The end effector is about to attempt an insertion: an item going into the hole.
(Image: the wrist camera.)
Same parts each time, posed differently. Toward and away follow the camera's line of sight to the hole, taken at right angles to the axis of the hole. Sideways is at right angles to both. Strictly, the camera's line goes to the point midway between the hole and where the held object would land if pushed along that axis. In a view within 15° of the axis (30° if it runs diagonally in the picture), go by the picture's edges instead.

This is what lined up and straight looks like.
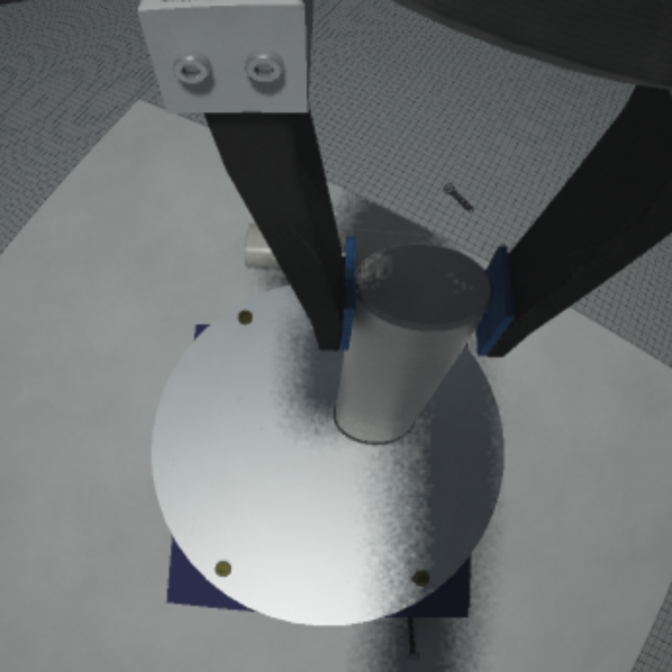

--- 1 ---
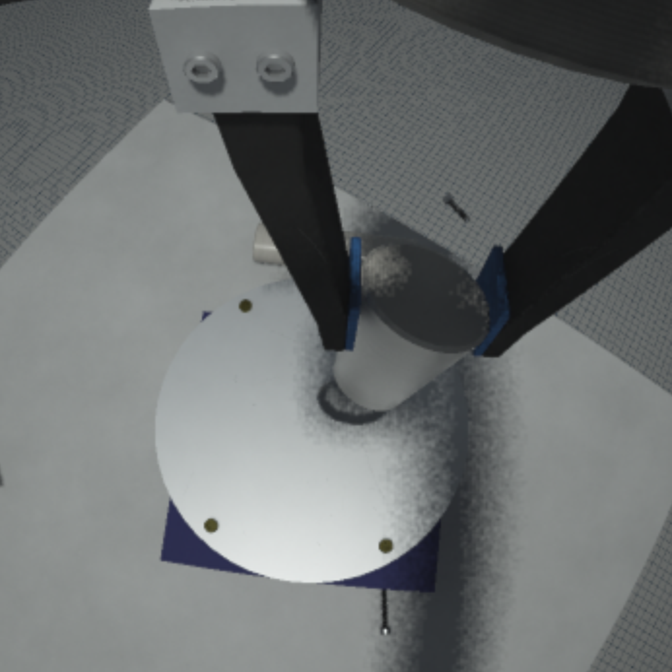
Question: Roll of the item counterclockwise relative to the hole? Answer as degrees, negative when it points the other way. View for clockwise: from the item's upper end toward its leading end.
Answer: -28.2
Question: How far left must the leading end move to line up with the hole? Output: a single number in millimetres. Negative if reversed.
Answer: 4.2
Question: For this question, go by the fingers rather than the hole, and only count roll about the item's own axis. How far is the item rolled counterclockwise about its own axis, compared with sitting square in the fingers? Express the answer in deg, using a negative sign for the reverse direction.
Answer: -31.8
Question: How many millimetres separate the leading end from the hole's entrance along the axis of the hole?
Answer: Hard to tell at this size: roughly 15 to 45 mm. A closer look would help.

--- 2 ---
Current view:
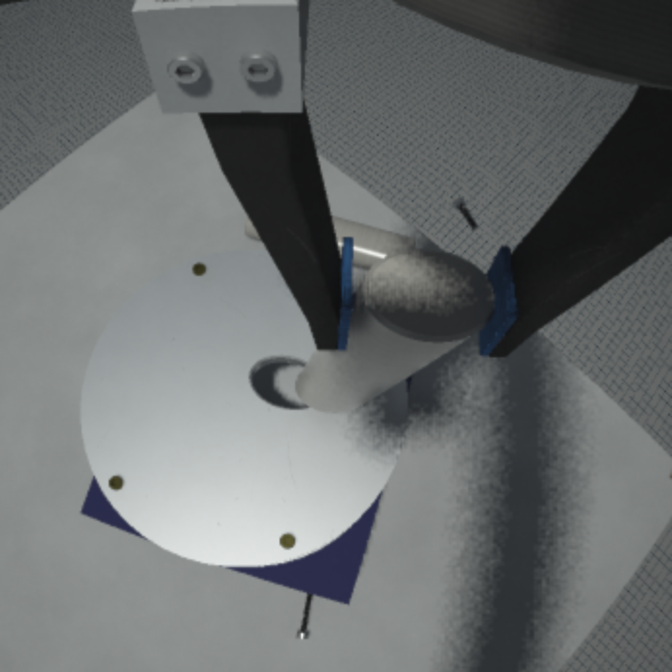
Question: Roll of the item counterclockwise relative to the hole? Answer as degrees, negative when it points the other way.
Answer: 17.7
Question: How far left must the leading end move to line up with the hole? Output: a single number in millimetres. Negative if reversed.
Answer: 20.3
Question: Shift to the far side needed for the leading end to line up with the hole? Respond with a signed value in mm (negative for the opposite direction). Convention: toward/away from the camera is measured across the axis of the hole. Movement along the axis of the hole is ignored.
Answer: 6.8
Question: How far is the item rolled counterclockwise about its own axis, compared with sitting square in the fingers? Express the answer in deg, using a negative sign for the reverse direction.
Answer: 3.5
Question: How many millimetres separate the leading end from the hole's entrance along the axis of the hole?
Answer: Hard to tell at this size: roughly 0 to 26 mm. A closer look would help.

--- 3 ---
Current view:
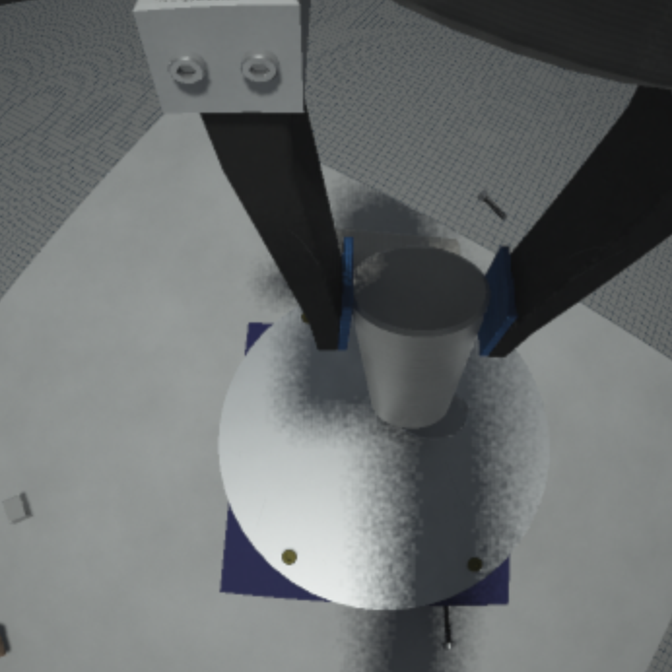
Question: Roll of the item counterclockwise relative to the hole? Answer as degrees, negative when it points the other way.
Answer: -2.9
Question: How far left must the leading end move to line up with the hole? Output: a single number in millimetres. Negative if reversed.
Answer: -12.2
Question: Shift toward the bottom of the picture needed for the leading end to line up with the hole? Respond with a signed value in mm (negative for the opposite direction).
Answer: 1.3
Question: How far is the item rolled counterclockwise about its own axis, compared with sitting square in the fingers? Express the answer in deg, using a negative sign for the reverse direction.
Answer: -3.8
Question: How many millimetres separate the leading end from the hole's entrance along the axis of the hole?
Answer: Hard to tell at this size: roughly 0 to 27 mm. A closer look would help.

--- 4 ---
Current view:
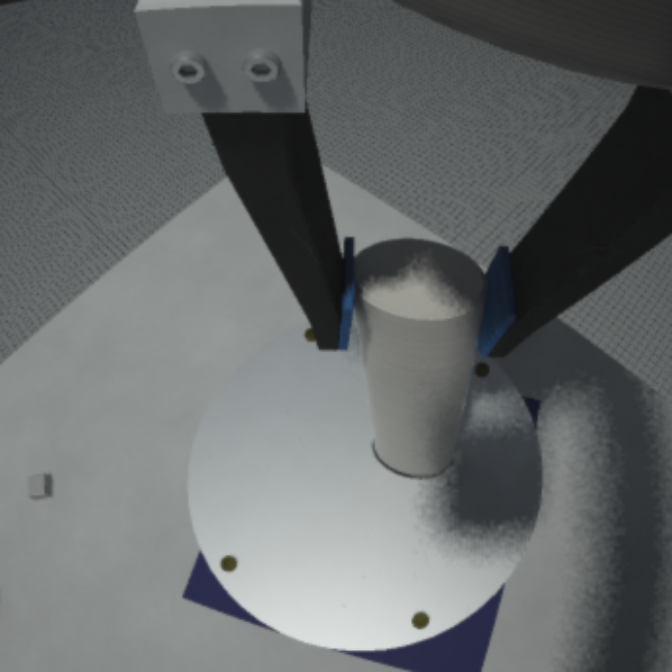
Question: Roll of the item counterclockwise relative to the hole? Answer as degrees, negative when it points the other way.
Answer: 0.0
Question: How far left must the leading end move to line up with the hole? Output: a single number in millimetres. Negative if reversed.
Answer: 0.0
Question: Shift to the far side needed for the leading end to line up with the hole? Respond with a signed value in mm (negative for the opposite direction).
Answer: 0.0
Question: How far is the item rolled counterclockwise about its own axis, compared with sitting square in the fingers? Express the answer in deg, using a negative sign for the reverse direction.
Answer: -14.9
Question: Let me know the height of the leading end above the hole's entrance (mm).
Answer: 0.7 mm

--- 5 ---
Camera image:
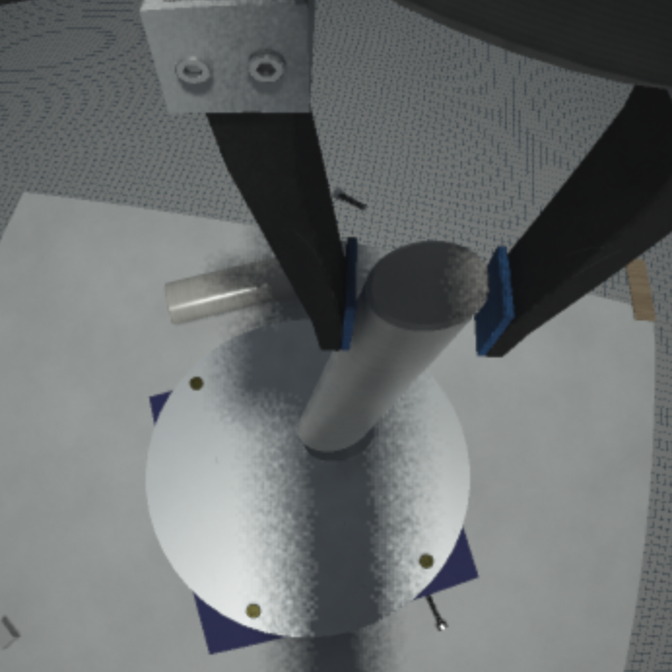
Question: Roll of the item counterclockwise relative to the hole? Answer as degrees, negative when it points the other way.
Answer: 6.8
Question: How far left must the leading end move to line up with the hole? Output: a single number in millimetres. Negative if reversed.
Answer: -2.9
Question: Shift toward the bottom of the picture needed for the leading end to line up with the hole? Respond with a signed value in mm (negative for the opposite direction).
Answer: -0.7
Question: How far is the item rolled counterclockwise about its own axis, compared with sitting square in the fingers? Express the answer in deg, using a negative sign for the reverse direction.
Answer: 25.8
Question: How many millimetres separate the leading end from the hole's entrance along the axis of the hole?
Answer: Hard to tell from nearly end-on: roughly 13 to 41 mm. A side view would help.

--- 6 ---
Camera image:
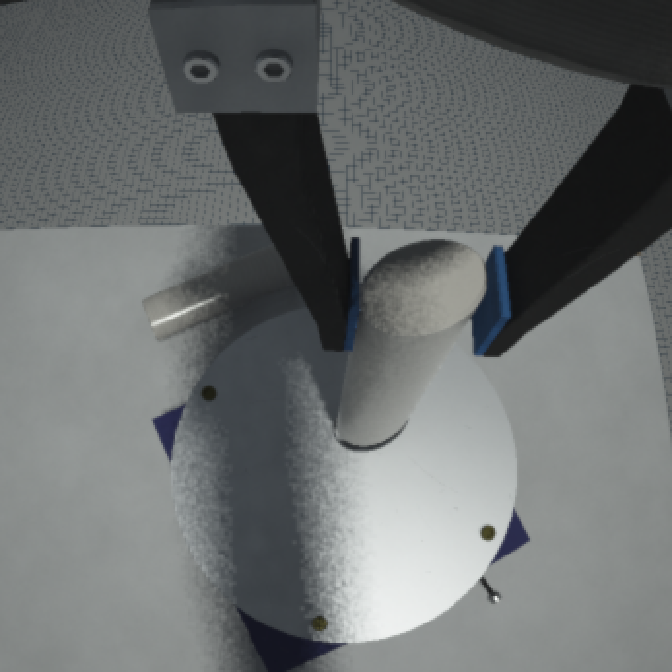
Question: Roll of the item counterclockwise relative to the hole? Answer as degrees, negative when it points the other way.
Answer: 0.0
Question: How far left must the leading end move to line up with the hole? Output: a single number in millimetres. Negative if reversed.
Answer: 0.1
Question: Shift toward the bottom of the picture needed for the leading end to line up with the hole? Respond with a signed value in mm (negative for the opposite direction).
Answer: 0.0
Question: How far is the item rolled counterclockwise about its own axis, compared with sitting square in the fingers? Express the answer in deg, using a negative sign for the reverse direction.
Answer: 29.4
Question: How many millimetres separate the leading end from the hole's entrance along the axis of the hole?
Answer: Hard to tell from nearly end-on: roughly 0 to 20 mm. A side view would help.
